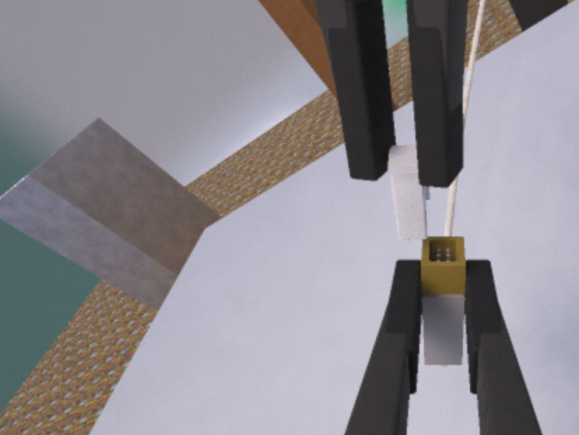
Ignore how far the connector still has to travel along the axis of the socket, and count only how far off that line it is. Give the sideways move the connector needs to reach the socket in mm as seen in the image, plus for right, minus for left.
+9 mm
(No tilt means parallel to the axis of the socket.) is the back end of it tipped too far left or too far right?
left
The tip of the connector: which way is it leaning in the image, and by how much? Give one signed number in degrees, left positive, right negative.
-2°
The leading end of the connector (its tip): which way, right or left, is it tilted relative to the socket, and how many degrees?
Right, 2°
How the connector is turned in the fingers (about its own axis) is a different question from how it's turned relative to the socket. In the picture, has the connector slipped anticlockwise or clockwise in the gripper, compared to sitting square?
anticlockwise
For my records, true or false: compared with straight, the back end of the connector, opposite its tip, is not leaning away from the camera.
True
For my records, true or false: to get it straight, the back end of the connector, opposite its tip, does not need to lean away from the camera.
False
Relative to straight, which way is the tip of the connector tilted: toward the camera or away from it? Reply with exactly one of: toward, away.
away
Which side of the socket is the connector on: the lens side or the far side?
the far side
